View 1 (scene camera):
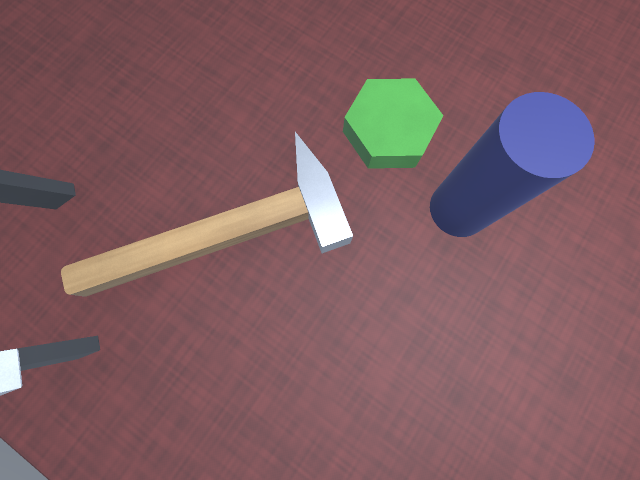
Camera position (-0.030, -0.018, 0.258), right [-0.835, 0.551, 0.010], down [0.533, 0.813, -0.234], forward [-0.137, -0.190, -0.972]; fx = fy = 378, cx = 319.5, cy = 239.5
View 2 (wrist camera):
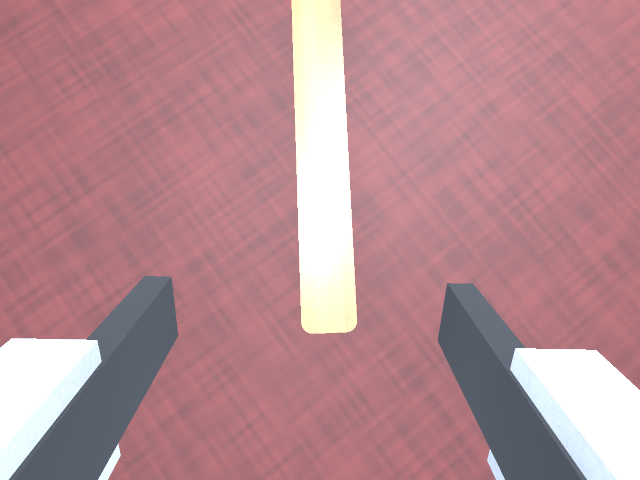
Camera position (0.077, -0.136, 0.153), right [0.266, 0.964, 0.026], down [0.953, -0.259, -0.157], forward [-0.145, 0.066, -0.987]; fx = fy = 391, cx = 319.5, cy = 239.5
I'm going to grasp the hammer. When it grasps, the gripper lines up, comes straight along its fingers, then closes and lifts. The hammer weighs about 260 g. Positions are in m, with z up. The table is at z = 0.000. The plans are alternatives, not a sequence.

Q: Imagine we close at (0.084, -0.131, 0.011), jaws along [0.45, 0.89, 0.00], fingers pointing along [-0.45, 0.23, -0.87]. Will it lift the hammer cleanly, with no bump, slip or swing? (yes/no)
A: no

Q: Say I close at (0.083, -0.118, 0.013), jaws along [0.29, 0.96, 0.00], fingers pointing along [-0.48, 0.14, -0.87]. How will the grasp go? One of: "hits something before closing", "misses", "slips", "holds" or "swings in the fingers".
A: swings in the fingers
